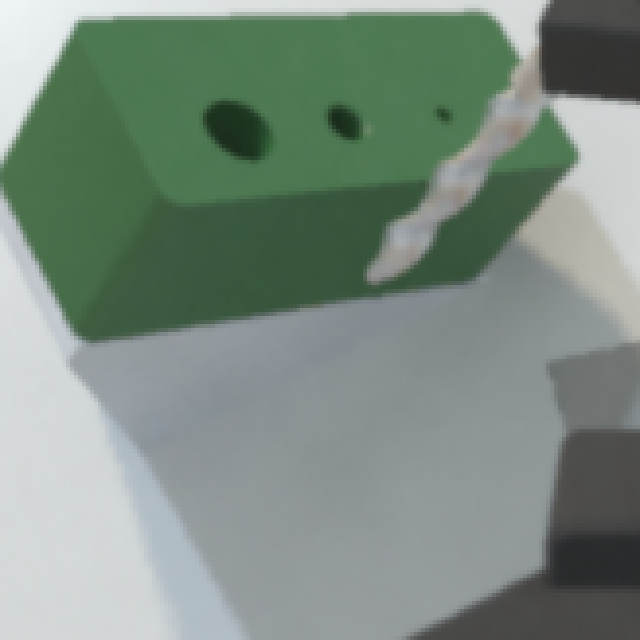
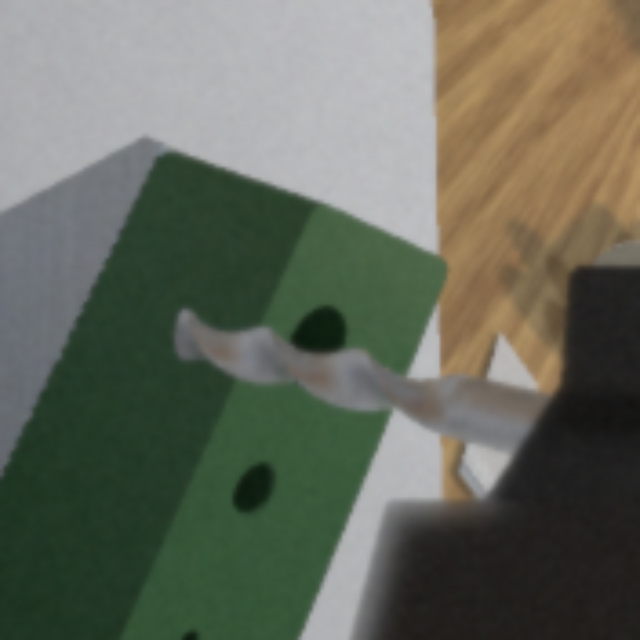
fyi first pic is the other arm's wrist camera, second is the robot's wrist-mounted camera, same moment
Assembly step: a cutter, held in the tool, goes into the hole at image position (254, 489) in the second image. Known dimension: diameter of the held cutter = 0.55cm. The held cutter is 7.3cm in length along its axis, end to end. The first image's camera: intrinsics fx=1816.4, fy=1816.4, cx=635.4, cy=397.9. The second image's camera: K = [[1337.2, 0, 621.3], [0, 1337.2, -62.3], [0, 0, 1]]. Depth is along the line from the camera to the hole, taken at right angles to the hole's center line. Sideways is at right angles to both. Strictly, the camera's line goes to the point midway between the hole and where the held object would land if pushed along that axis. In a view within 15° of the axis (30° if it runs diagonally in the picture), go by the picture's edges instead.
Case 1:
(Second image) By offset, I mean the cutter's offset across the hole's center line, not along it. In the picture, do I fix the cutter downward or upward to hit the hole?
Fix it downward in the picture.
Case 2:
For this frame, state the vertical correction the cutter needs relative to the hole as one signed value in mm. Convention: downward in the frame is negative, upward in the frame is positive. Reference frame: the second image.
-10.8 mm
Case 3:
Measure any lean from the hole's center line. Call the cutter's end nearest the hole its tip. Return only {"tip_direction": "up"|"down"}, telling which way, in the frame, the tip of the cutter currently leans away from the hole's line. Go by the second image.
{"tip_direction": "down"}
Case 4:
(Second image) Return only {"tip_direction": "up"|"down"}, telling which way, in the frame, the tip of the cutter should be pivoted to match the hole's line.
{"tip_direction": "up"}
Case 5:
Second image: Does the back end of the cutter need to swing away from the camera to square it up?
Yes
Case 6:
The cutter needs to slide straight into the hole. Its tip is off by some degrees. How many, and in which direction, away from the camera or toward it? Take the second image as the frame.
6 degrees, away from the camera.
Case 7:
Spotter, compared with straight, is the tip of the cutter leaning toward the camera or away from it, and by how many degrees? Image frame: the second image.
Away from the camera, 6°
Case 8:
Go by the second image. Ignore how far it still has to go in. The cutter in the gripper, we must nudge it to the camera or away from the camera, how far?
Away from the camera, 30.1 mm.
